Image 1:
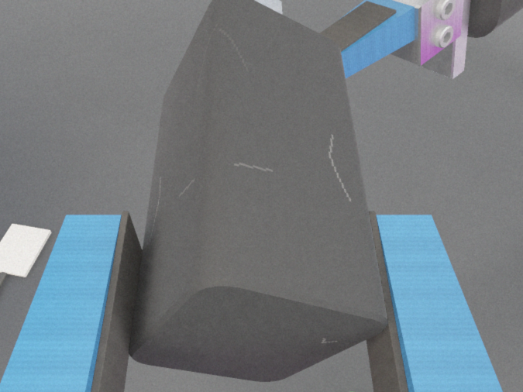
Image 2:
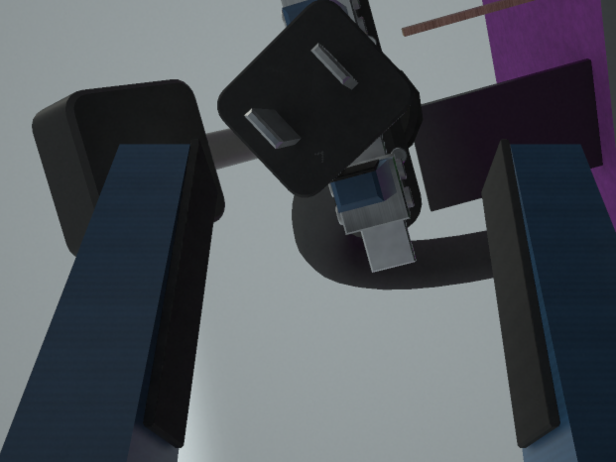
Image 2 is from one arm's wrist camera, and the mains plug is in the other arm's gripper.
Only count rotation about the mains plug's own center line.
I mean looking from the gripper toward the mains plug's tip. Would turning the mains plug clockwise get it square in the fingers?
No
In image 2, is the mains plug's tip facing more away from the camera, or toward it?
Toward
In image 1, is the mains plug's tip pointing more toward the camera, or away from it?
Away
